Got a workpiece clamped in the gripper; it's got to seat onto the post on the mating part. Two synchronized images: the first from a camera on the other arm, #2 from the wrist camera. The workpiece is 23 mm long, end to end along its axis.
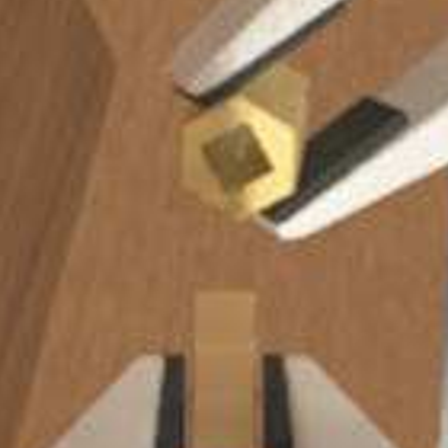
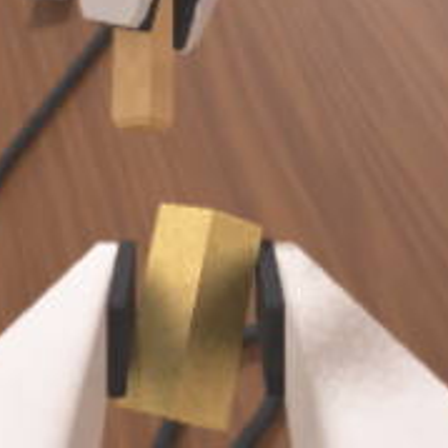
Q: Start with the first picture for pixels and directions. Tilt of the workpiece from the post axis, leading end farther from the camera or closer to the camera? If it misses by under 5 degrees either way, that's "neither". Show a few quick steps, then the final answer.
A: Leading end at (237, 158)
20 mm back along its center line: (254, 109)
If it were straight, that would be at (235, 83)
The difference has a component of 25.0 px farther from the camera
At about 7.1 px/mm, that's 25.0 / 7.1 = 3.5 mm
Its tail end leans asin(3.5 / 20) = 10° that way, so its leading end points closer to the camera
=> closer
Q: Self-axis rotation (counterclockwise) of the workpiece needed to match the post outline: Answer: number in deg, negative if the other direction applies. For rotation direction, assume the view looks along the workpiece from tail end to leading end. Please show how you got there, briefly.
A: Across its leading end, its midline runs from (209, 110) to (264, 207)
Matched to the post, that would run from (237, 104) to (236, 213)
So it's rolled about 30° clockwise
=> 30
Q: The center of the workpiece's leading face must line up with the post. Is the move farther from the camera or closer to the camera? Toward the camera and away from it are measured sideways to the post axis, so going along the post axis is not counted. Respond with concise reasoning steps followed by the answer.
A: The first picture: leading end at (237, 158), post at (223, 312)
The second picture: leading end at (210, 220), post at (141, 128)
Let g be the gap along the axis, d the offset away from the first picture's camera, and s the offset to the right in the first picture
s ≈ 1.6 mm
In the first picture it looks 16.8 mm out along the axis: 0.56 g - 0.83 d + 0.01 s = 16.8
In the second picture it looks 11.2 mm out along the axis: 0.98 g + 0.11 d - 0.19 s = 11.2
Solving: g = 13.0 mm, d = -11.4 mm
=> farther
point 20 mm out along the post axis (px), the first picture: (223, 215)
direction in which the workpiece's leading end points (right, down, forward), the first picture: [-0.12, 0.12, -0.99]
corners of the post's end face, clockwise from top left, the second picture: (115, 127), (148, 122), (167, 130), (135, 134)
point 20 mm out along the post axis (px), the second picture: (138, 284)
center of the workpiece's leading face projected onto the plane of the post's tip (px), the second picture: (209, 117)
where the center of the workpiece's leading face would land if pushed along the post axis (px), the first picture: (238, 218)
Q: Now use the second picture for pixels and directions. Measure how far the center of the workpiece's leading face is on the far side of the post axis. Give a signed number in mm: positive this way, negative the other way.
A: -7.0
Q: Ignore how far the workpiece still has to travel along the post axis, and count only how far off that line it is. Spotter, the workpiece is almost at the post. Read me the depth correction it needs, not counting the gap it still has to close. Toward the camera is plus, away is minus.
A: -7.0 mm
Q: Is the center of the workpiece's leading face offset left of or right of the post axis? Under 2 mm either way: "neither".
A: right
